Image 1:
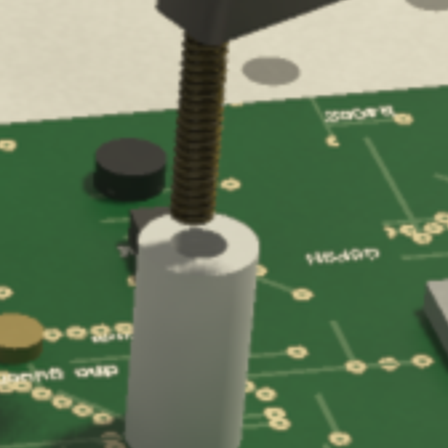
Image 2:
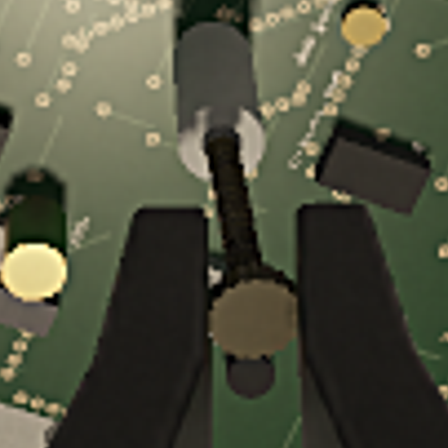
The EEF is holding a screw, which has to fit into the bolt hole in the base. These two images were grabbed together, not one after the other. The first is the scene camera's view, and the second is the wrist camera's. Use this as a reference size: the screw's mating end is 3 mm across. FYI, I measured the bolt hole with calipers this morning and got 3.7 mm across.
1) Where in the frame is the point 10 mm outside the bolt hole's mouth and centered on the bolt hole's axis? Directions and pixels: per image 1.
(210, 114)

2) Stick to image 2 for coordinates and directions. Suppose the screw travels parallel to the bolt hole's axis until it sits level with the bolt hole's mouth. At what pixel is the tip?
(220, 135)

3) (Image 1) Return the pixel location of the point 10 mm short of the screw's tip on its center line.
(202, 80)

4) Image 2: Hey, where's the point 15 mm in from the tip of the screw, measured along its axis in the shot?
(242, 255)

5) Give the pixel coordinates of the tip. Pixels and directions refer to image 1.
(191, 216)

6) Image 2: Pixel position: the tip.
(222, 149)

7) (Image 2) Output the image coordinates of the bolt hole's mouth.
(221, 143)

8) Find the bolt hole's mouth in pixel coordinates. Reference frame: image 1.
(198, 243)

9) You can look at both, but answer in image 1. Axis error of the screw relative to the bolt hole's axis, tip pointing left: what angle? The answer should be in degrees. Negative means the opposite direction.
0

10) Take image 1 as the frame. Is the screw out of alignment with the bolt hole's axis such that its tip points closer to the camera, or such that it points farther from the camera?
closer

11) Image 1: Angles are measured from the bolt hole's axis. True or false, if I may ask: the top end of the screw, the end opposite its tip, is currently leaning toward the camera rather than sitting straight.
False

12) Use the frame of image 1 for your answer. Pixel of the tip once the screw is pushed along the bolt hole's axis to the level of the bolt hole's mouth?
(189, 247)

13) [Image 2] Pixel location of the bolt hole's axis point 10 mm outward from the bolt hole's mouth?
(228, 206)

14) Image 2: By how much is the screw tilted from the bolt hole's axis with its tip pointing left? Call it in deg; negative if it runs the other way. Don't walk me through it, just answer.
3

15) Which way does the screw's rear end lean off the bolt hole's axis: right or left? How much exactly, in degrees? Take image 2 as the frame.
3° right
